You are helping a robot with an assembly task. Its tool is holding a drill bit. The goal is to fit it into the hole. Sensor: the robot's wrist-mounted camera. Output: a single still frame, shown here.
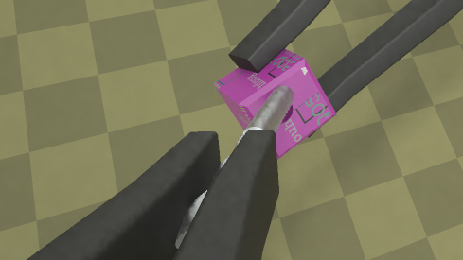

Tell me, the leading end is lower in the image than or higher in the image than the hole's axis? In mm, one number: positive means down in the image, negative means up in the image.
-6.4
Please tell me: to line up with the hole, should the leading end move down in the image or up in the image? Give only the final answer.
down
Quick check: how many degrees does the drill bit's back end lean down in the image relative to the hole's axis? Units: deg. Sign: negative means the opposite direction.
1
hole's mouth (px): [280, 110]
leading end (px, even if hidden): [283, 95]
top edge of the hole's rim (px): [279, 98]
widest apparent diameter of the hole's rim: 27 px
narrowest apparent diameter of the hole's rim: 24 px
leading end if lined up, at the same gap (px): [284, 114]
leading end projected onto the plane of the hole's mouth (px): [279, 92]
